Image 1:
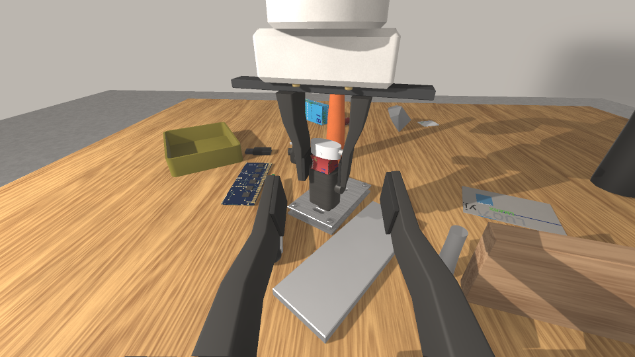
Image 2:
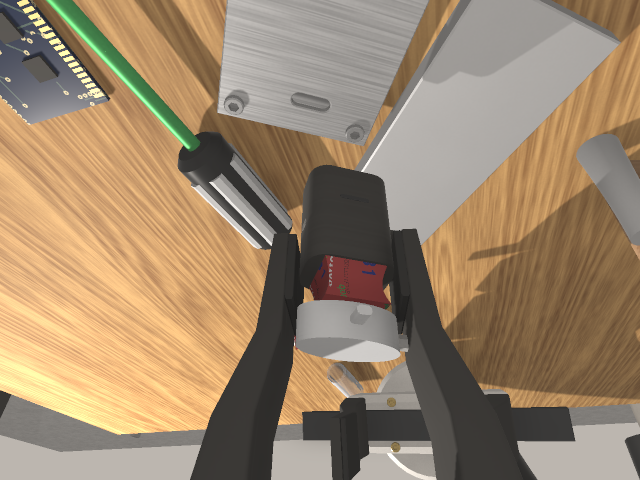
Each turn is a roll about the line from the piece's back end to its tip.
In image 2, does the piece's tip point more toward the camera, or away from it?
Away

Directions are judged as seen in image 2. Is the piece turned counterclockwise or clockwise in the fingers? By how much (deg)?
Clockwise, 20°
